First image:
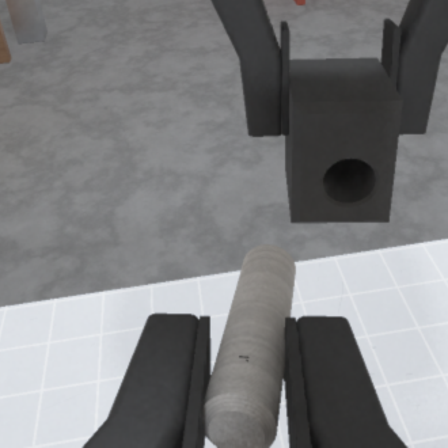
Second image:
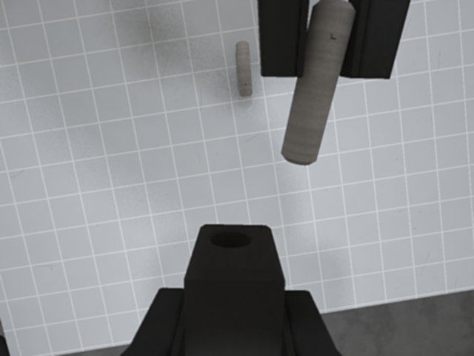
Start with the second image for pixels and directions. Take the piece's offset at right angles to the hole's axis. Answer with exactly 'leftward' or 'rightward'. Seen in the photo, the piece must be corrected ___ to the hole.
leftward

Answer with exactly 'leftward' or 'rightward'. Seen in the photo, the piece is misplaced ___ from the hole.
rightward

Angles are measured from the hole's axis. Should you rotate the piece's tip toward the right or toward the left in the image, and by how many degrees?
Toward the right, 9°

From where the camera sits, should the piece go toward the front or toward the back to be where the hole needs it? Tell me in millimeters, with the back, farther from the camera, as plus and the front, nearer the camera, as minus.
-7 mm

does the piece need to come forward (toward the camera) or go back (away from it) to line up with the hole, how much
forward, 7 mm

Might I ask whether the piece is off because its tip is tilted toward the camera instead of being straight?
No

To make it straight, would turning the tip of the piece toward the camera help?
Yes

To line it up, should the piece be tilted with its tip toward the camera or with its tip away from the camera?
Tilt it 8° with its tip toward the camera.
